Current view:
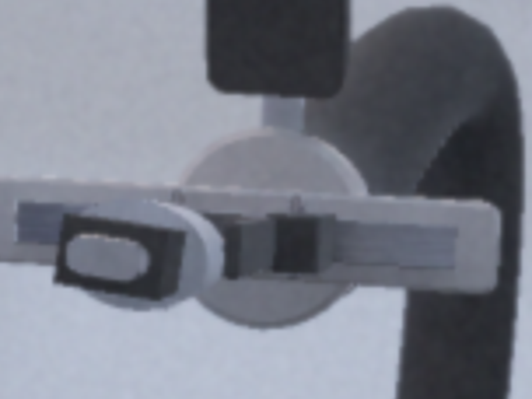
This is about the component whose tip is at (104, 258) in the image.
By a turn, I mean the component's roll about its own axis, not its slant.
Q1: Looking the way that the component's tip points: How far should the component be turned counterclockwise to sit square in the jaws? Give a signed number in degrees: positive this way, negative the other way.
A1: -6

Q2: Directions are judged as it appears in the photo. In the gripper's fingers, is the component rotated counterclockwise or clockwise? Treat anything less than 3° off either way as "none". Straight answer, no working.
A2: clockwise

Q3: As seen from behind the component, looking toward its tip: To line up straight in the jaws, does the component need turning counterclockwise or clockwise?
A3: clockwise
